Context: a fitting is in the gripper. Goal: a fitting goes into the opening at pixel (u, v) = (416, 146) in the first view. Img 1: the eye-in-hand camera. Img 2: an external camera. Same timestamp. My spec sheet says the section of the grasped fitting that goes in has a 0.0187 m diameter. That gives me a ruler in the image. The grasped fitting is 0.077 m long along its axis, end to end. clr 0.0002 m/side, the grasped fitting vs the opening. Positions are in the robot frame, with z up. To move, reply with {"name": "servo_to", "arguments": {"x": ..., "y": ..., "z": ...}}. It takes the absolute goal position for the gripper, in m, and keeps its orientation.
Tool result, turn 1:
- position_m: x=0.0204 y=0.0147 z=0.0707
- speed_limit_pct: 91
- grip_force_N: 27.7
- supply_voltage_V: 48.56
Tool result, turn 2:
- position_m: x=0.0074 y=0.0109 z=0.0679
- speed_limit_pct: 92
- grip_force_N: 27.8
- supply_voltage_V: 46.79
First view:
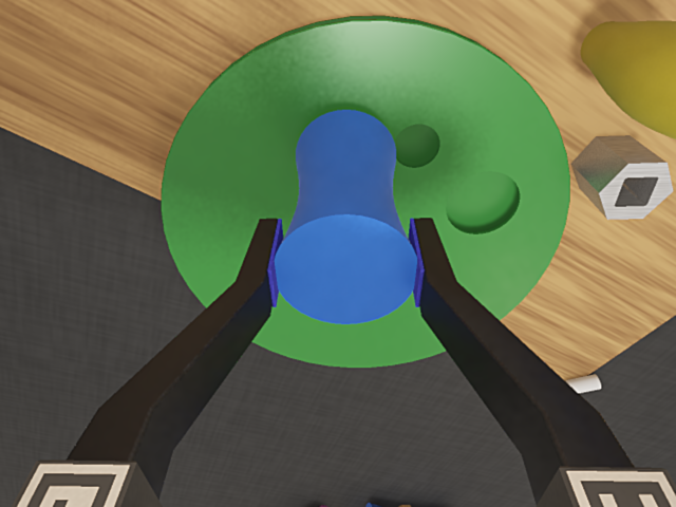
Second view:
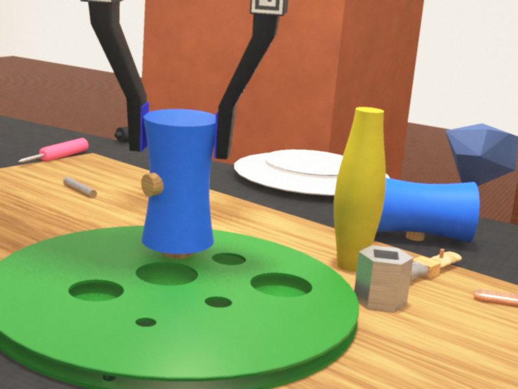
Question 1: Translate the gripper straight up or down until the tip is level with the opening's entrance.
{"name": "servo_to", "arguments": {"x": 0.0074, "y": 0.0109, "z": 0.0674}}
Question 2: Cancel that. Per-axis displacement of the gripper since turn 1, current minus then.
x=-0.0130 y=-0.0038 z=-0.0028
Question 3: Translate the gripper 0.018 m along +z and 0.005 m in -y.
{"name": "servo_to", "arguments": {"x": 0.0074, "y": 0.0059, "z": 0.0859}}
